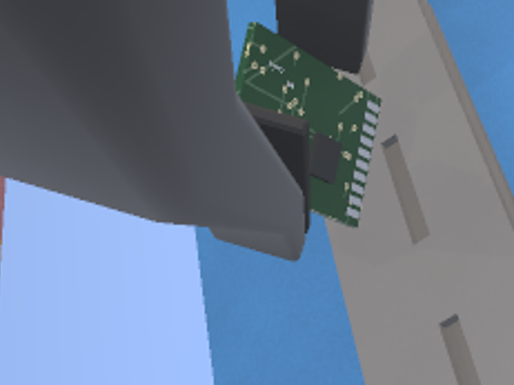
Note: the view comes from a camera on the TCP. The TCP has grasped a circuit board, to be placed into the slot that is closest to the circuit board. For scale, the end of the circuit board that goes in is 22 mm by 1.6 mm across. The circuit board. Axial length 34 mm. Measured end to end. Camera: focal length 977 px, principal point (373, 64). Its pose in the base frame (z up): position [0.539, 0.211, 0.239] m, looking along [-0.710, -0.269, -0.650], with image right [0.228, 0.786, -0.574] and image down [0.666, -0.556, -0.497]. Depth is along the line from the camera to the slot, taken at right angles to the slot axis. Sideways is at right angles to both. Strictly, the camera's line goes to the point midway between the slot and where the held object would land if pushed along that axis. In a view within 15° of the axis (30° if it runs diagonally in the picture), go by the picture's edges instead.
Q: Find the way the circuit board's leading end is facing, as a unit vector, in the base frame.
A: [-0.20, 0.01, -0.98]
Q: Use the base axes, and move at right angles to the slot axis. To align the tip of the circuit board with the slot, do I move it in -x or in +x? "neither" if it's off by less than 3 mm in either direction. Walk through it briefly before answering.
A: Move down in the image ≈ -0.5 mm, along [0.45, -0.89, 0.00]
Move away from the camera ≈ 4.3 mm, along [-0.89, -0.45, 0.00]
x: -0.5 × 0.45 + 4.3 × -0.89 = -4.1 mm
Final answer: -x
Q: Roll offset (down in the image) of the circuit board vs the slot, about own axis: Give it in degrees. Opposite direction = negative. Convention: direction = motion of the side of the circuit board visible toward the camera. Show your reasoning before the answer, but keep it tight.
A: Across its leading end, its midline runs from (354, 227) to (378, 99)
Matched to the slot, that would run from (389, 218) to (345, 111)
So it's rolled about 36° down in the image
Final answer: +36
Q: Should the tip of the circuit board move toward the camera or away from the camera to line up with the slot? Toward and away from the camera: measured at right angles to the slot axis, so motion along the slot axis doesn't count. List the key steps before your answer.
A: Leading end at (366, 162), slot at (404, 187)
Gap along the axis ≈ 15.2 mm
Pushed straight in, it lands at (416, 199)
Its miss has a component of 17.6 px toward the camera
Scale that way ≈ 4.13 px/mm
Offset = 17.6 / 4.13 = 4.3 mm
Final answer: Away
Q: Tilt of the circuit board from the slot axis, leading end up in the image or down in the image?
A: Up
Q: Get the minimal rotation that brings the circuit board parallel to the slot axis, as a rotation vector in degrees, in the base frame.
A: [0, -11, 0]
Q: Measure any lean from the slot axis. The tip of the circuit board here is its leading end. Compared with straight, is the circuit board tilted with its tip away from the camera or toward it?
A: It's tilted with its tip away from the camera.
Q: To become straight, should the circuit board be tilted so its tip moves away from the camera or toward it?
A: It should be tilted so its tip moves toward the camera.
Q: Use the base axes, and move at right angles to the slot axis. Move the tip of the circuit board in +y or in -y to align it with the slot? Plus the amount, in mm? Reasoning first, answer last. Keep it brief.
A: Move down in the image ≈ -0.5 mm, along [0.45, -0.89, 0.00]
Move away from the camera ≈ 4.3 mm, along [-0.89, -0.45, 0.00]
y: -0.5 × -0.89 + 4.3 × -0.45 = -1.5 mm
Final answer: -y, 1.5 mm
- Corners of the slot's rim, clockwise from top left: (380, 143), (395, 133), (430, 234), (413, 245)
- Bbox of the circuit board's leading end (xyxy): [349, 99, 382, 228]
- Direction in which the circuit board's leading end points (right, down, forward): [0.52, 0.35, 0.78]
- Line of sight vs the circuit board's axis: 37°
